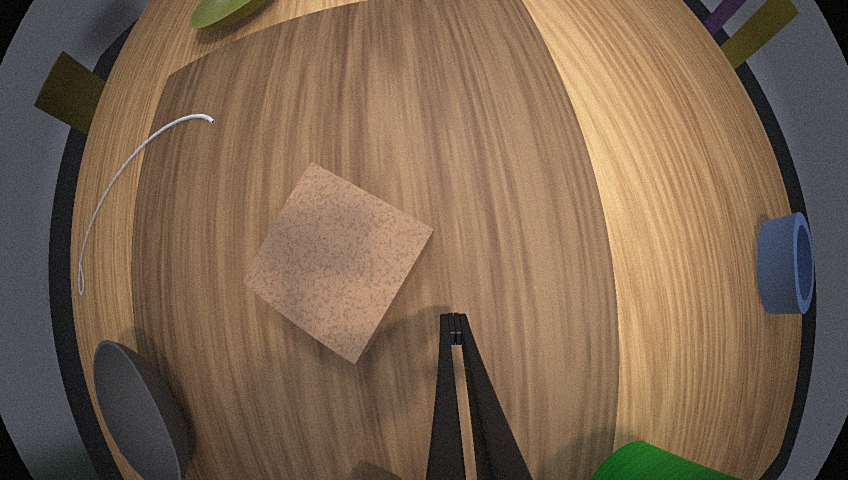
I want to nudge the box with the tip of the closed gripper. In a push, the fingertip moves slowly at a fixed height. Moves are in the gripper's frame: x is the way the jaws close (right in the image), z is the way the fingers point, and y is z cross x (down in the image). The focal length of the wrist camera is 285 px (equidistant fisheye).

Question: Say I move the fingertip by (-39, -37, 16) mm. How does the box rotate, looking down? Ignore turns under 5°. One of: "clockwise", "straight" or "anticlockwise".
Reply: anticlockwise

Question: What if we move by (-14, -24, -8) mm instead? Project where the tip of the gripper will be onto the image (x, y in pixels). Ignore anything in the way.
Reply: (422, 279)
